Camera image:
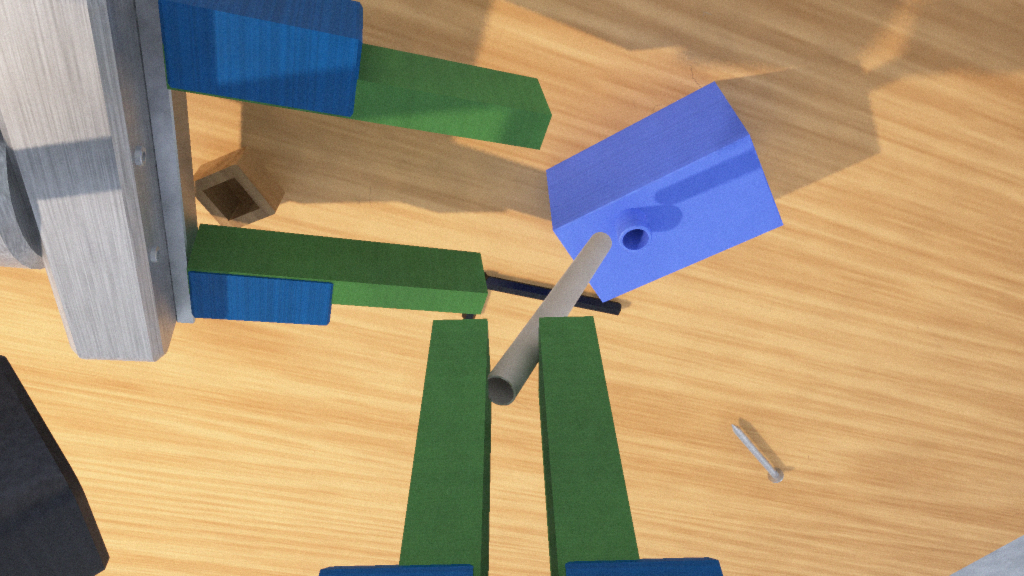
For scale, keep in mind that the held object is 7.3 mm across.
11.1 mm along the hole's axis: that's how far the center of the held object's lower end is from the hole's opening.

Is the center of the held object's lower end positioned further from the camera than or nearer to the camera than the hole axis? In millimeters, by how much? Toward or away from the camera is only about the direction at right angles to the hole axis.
Nearer, 11 mm

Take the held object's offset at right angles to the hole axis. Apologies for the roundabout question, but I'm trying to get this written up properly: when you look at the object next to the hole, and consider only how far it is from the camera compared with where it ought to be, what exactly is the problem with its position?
It's too close to the camera

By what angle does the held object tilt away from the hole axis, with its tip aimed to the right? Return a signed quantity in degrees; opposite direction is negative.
17

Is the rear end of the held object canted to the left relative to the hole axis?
Yes

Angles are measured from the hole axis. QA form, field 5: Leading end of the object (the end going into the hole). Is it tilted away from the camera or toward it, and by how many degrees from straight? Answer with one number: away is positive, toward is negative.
21°

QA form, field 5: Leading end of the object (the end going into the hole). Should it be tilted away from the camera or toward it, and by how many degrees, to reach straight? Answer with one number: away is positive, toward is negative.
-21°

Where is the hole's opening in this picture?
(635, 239)

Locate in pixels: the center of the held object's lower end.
(600, 242)

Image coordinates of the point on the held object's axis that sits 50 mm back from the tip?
(554, 310)

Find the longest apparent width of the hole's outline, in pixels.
27 px

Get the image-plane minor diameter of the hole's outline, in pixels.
20 px

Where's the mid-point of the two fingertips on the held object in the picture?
(514, 356)

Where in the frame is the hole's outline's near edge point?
(633, 229)

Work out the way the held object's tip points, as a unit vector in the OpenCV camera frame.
[0.36, -0.41, 0.84]

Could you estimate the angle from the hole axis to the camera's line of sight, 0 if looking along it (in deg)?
39 degrees

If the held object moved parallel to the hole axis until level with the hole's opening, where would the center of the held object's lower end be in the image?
(596, 222)

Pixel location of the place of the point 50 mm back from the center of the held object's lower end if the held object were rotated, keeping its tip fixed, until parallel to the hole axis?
(624, 357)

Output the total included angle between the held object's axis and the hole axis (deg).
27 degrees
